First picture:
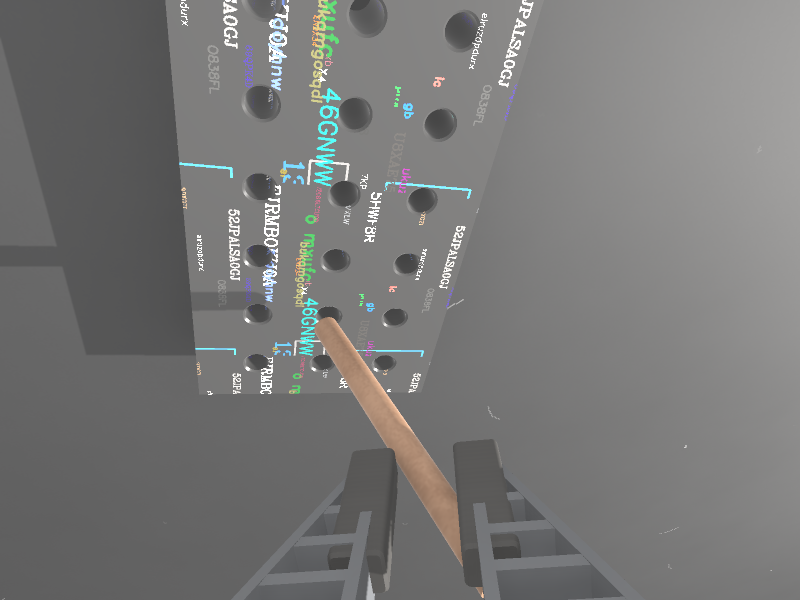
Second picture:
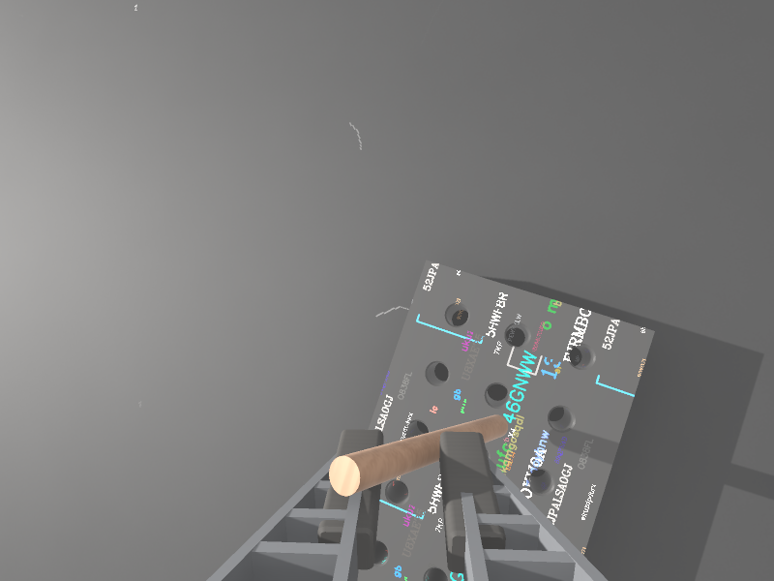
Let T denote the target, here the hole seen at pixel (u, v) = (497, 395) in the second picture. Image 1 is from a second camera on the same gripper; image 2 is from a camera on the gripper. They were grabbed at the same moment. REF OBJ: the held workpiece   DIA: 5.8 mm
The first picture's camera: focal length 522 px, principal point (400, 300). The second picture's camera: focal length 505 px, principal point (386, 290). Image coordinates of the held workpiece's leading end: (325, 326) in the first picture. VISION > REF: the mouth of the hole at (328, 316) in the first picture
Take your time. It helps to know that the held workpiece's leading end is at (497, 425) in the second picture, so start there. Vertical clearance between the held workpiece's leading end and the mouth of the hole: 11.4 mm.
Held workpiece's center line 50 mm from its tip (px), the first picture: (432, 487)
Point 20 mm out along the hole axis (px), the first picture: (333, 371)
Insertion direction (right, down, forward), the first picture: [-0.16, -0.64, 0.75]
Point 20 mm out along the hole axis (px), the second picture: (498, 402)
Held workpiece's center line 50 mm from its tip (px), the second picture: (405, 455)
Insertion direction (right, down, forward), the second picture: [0.21, 0.12, 0.97]
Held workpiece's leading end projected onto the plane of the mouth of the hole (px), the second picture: (497, 420)
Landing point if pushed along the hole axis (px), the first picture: (322, 297)
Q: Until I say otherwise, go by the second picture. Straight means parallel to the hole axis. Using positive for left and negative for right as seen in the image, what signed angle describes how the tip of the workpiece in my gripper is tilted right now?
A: -19°
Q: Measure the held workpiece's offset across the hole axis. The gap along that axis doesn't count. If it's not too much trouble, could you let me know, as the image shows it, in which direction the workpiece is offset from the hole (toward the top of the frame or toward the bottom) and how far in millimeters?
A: Toward the bottom of the frame, 7.0 mm
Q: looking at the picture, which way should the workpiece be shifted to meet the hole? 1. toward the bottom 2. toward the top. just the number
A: 2
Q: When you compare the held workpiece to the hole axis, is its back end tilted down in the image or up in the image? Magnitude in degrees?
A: Up, 1 deg
